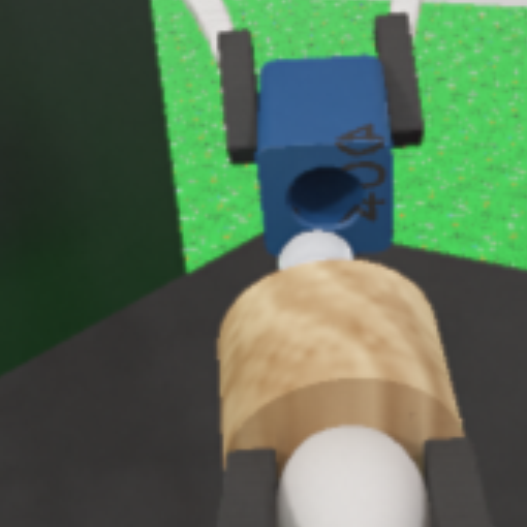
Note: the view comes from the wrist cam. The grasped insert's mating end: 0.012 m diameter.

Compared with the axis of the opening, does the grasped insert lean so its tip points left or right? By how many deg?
left, 4.4°

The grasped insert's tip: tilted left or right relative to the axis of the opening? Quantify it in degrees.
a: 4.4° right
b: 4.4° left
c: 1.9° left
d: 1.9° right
b

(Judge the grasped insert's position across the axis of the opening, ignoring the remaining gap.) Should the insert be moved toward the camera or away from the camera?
toward the camera

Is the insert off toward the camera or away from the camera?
away from the camera
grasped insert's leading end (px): [315, 258]
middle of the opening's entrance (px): [326, 199]
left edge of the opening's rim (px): [289, 200]
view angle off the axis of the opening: 37.3°
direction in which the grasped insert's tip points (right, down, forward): [-0.09, -0.66, 0.74]
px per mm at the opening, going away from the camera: 4.7
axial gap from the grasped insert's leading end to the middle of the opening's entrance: 10.3 mm
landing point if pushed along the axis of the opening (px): [314, 219]
